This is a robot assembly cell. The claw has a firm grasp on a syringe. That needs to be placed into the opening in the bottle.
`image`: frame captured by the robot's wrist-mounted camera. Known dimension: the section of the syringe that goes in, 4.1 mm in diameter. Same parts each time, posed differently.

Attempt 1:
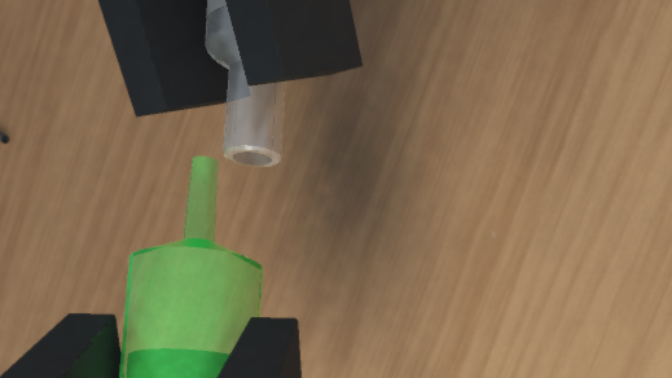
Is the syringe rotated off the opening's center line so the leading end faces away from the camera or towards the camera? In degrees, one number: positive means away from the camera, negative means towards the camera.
0

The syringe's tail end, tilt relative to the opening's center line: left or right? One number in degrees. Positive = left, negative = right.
0

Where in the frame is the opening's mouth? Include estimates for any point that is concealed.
(252, 158)

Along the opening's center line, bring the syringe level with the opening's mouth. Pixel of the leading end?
(205, 156)

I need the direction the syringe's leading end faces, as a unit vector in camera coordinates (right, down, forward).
[0.02, -0.98, 0.18]

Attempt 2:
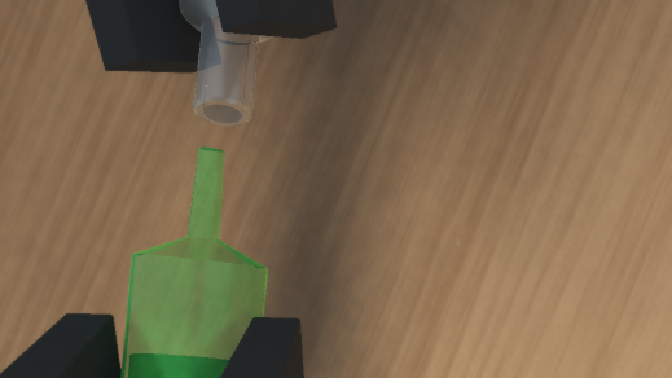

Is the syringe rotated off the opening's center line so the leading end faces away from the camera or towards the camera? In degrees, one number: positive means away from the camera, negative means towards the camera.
-18

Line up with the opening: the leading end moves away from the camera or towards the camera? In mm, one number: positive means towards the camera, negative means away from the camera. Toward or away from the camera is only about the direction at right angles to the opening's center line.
-3.4

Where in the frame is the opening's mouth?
(222, 113)

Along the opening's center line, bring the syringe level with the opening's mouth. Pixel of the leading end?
(216, 100)

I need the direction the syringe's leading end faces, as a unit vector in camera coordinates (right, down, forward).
[0.10, -0.99, -0.03]

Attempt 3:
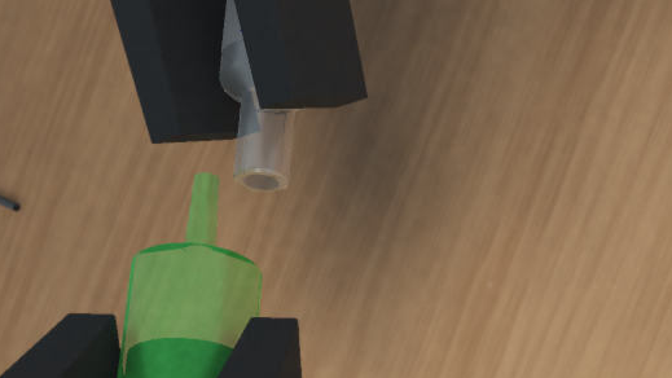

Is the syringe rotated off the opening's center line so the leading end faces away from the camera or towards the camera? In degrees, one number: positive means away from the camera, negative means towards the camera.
5

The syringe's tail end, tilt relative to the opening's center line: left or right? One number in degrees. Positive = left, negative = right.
-1

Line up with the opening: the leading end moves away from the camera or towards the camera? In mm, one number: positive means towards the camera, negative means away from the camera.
0.0

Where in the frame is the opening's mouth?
(261, 182)

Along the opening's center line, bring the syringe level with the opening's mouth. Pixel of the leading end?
(207, 174)

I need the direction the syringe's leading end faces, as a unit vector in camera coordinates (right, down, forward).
[-0.02, -0.93, 0.37]

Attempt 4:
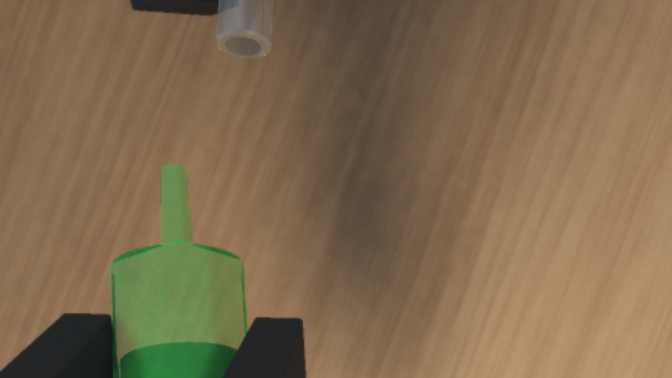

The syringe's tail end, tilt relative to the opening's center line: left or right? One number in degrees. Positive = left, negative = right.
-6

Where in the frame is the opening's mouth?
(243, 46)

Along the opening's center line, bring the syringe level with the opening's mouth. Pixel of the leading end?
(183, 40)

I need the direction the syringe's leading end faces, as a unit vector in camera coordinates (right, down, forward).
[-0.12, -0.96, 0.27]

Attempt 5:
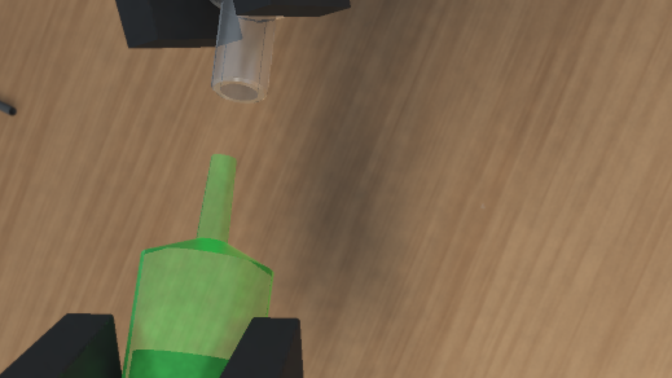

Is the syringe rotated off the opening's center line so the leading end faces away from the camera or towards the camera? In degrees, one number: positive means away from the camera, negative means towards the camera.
-6

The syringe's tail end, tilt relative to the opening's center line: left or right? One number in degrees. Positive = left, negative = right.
1

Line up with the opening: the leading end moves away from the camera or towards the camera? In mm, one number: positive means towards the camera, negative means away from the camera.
-3.2

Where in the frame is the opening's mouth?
(239, 92)

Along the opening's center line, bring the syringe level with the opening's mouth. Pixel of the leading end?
(233, 81)

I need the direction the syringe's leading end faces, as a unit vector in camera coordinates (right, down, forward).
[0.11, -0.99, 0.13]

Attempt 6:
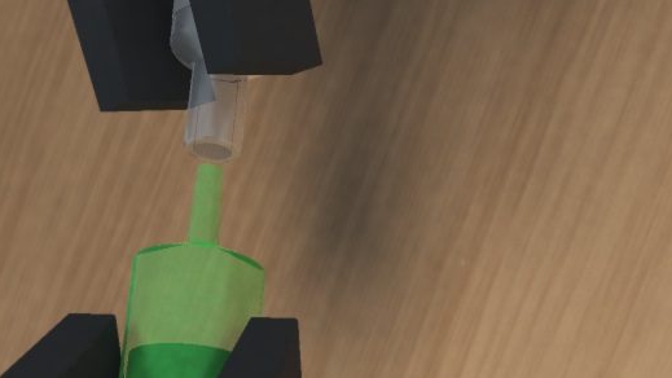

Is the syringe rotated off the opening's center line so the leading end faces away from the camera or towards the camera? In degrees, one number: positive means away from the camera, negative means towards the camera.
0

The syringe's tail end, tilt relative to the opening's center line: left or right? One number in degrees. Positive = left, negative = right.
0

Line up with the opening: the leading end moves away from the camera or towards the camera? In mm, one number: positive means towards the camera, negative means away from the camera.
0.0

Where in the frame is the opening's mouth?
(212, 151)

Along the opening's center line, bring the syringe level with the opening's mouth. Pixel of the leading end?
(212, 151)

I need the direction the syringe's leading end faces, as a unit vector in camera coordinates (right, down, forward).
[0.02, -0.96, 0.28]

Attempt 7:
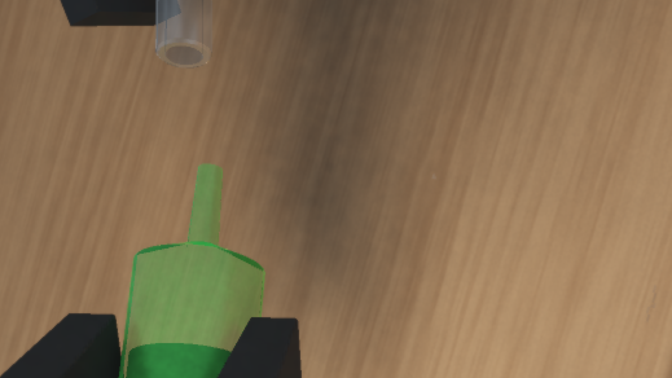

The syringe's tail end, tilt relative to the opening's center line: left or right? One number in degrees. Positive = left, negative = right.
5

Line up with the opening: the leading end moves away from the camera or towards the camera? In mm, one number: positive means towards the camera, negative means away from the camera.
-1.1

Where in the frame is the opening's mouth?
(183, 55)

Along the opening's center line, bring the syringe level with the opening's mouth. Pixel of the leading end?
(210, 53)

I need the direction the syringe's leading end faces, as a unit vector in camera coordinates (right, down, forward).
[0.02, -0.96, 0.28]

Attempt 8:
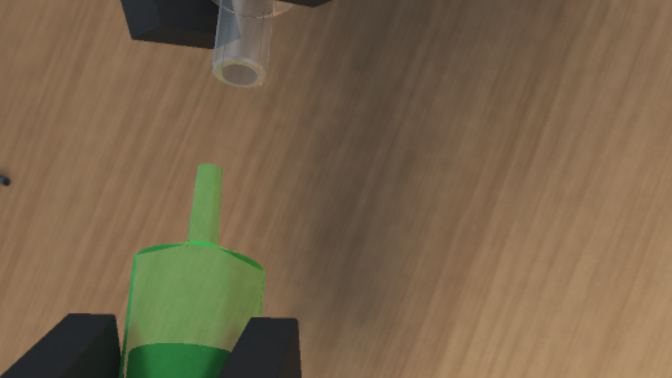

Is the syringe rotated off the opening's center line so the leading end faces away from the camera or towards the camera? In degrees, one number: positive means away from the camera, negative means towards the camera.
-4

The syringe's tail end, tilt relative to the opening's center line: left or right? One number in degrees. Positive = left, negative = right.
-1

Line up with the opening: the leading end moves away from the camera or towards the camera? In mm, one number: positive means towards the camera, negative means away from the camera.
-0.2

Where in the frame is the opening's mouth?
(239, 74)

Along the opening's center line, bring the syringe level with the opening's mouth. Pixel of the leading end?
(222, 70)

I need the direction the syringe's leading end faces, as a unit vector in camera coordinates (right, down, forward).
[0.02, -0.96, 0.28]
